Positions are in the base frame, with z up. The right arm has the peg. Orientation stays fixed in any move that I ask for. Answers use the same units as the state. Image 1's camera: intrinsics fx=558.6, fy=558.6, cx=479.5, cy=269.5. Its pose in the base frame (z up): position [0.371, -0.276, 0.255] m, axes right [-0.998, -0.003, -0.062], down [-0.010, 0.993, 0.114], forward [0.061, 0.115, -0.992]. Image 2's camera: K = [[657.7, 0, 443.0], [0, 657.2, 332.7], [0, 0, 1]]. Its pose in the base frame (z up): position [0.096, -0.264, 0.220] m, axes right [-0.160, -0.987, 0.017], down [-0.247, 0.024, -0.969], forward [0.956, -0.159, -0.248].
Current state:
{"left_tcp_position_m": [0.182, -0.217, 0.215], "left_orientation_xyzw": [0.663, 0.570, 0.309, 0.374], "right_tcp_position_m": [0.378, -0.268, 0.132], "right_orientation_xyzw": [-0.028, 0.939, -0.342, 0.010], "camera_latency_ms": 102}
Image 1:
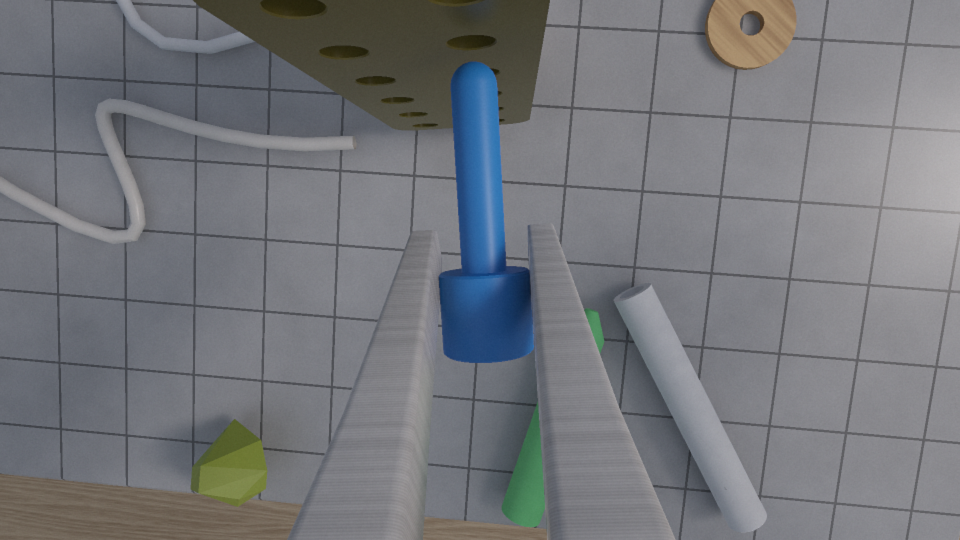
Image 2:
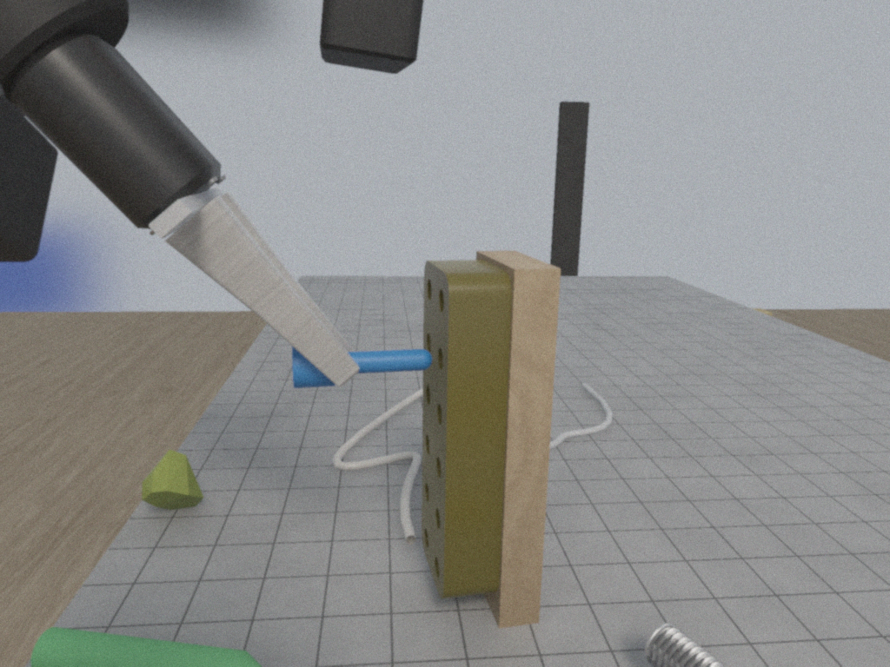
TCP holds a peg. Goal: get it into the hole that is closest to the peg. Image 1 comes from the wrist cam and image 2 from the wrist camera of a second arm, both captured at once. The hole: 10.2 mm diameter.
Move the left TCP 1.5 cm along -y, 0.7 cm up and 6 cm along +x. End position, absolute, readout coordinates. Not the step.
[0.242, -0.232, 0.222]
